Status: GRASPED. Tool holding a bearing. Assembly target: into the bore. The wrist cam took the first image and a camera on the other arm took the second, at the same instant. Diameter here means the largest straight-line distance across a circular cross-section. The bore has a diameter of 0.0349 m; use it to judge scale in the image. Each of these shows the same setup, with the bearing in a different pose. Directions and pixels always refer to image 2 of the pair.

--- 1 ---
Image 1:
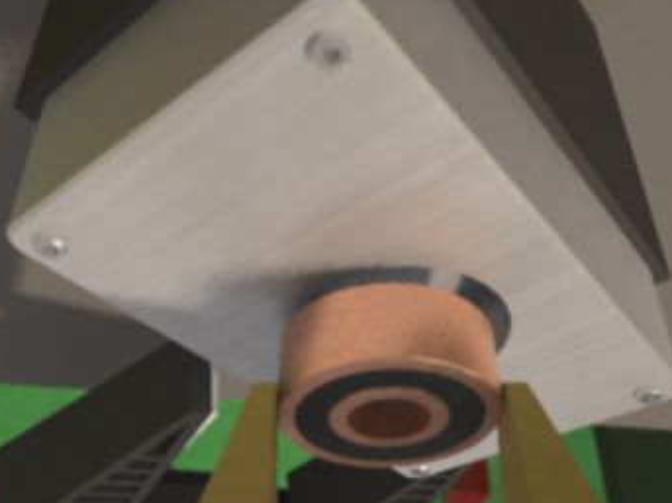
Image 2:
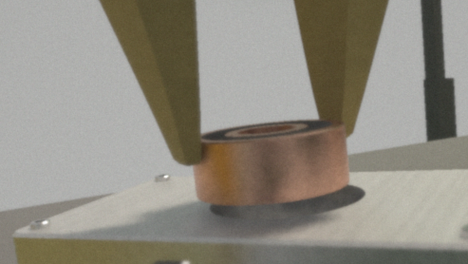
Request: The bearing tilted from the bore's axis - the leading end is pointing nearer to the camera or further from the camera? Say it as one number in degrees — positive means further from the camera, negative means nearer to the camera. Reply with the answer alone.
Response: 0

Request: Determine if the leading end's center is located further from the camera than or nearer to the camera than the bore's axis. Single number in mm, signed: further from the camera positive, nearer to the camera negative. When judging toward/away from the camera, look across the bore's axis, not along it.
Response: -0.7
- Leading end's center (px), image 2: [272, 186]
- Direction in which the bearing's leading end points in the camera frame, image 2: [0.11, 0.98, 0.19]

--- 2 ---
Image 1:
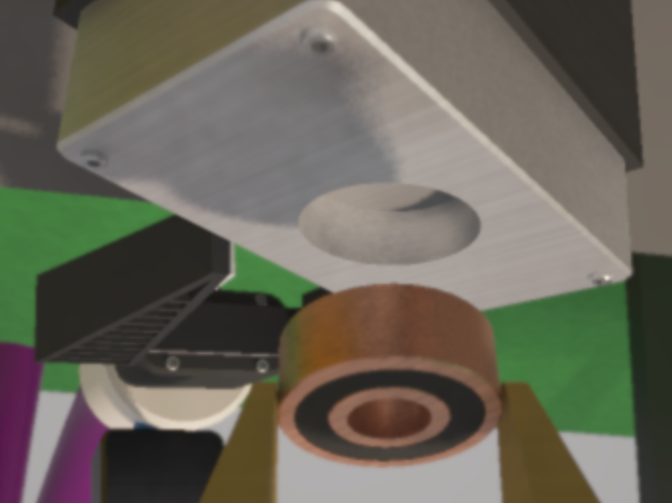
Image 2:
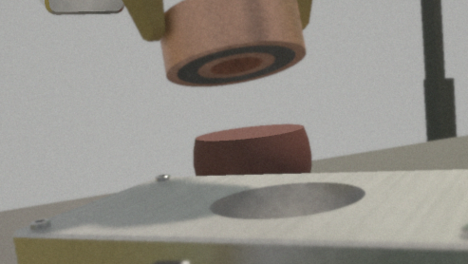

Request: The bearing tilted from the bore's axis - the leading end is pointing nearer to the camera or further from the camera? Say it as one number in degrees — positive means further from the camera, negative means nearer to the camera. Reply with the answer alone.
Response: -16

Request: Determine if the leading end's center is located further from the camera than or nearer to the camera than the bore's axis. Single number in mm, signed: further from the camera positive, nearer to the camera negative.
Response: 15.8
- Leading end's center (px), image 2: [236, 66]
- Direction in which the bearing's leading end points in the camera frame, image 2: [0.17, 0.98, -0.09]
